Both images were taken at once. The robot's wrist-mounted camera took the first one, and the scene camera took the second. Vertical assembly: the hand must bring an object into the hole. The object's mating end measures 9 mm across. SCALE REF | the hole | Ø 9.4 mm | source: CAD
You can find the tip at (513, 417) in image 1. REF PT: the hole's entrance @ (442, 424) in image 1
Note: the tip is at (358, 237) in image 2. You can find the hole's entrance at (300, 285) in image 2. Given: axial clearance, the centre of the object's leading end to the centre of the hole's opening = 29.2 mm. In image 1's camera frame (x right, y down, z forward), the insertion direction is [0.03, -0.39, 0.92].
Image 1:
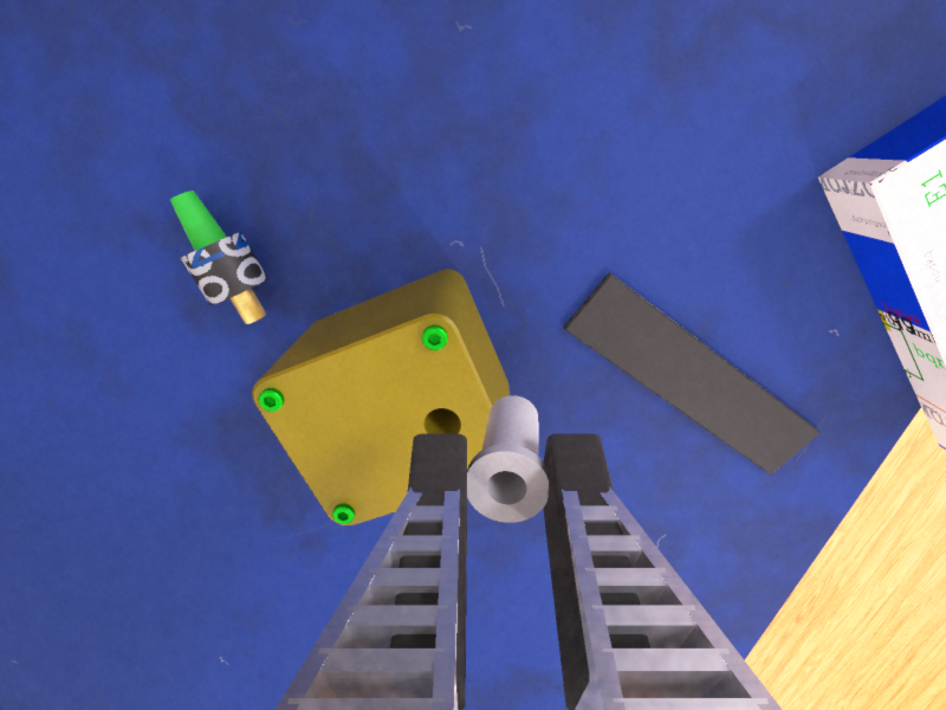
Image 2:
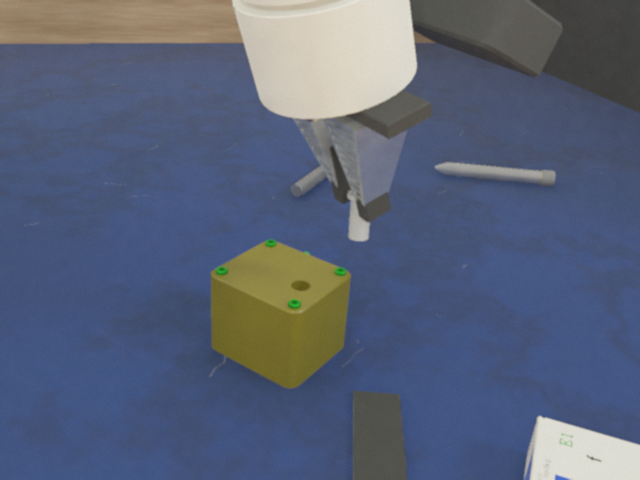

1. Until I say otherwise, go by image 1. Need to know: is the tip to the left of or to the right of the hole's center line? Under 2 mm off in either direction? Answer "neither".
Right
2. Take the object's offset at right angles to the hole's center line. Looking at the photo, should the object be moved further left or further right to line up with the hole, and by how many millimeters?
Further left, 14.8 mm
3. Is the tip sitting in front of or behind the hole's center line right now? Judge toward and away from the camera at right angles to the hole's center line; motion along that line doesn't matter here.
In front
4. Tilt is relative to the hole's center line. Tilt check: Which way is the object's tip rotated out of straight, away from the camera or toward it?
The tip is rotated 2° away from the camera.
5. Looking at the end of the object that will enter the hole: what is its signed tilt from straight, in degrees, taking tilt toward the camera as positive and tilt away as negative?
-2°
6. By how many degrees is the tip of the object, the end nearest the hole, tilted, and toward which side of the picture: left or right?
5° to the right
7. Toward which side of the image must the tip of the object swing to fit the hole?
Left
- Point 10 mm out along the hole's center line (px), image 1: (439, 446)
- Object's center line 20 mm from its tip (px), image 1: (507, 484)
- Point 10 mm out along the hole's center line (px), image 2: (301, 267)
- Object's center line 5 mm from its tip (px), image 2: (359, 227)
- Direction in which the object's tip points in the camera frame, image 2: [-0.04, 0.92, 0.38]
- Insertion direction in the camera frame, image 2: [-0.07, 0.88, 0.47]
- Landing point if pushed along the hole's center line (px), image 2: (352, 291)
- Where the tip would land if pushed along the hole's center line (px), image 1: (507, 354)
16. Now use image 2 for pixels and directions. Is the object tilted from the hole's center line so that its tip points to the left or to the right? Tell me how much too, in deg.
Right, 2 degrees
